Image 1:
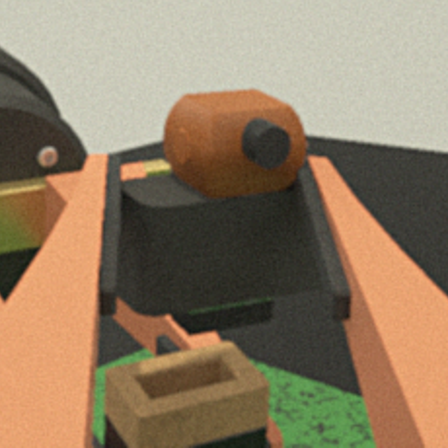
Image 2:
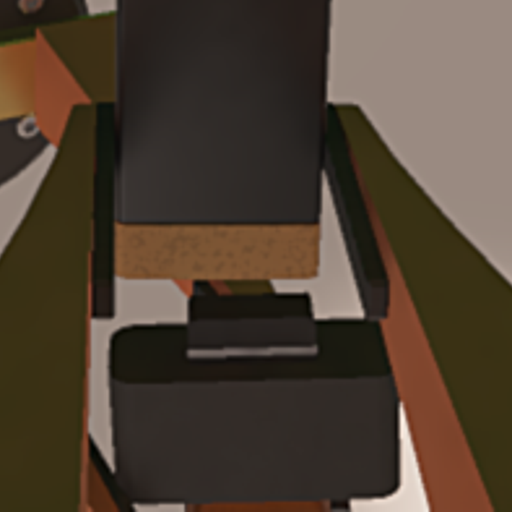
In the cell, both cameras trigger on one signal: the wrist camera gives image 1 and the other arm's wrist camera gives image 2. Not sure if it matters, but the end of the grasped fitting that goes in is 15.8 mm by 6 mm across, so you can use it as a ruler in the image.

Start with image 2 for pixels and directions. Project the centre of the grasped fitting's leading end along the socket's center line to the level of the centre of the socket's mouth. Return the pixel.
(252, 236)

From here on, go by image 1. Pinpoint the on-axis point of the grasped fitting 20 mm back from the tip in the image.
(229, 204)

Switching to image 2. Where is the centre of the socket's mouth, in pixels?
(214, 244)

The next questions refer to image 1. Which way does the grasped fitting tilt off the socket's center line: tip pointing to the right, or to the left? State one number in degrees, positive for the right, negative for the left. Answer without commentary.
-1

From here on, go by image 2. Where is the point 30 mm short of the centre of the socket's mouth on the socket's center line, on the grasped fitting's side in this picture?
(209, 446)

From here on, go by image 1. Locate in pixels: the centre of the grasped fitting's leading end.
(221, 321)

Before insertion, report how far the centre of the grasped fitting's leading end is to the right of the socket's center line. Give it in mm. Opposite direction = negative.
+5

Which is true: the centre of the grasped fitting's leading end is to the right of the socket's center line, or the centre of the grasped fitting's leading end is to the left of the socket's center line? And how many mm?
Right, 5 mm

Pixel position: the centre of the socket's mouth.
(187, 377)

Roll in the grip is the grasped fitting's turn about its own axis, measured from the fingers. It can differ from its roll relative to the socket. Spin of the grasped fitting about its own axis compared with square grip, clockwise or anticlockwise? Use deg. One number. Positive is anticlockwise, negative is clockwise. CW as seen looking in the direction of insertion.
+27

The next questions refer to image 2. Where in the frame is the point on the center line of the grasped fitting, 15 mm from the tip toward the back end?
(254, 409)

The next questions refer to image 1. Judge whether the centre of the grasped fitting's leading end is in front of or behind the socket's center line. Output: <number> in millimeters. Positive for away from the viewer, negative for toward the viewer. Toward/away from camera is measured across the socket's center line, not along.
+1

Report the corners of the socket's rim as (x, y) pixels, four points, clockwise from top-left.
(134, 377), (221, 357), (239, 377), (151, 398)

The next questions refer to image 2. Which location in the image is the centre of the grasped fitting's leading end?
(250, 306)

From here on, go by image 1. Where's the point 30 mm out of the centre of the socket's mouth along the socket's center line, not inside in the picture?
(194, 208)

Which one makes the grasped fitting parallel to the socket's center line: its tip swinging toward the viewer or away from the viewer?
Away

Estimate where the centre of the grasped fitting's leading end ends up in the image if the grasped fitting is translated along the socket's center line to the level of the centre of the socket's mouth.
(218, 376)

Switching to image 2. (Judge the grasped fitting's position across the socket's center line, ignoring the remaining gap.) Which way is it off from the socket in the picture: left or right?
Right

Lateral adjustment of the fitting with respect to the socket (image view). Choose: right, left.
Left
